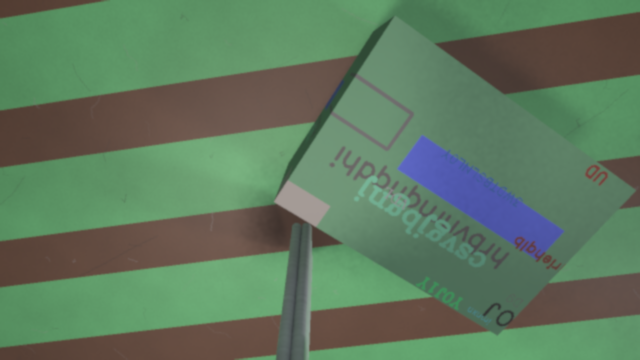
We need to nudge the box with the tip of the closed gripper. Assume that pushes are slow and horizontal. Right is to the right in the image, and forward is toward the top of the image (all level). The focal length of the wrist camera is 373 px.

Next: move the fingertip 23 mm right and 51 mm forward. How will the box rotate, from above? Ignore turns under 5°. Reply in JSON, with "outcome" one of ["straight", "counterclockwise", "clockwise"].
{"outcome": "clockwise"}

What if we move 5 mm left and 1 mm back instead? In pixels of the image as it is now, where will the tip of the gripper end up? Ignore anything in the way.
(291, 247)
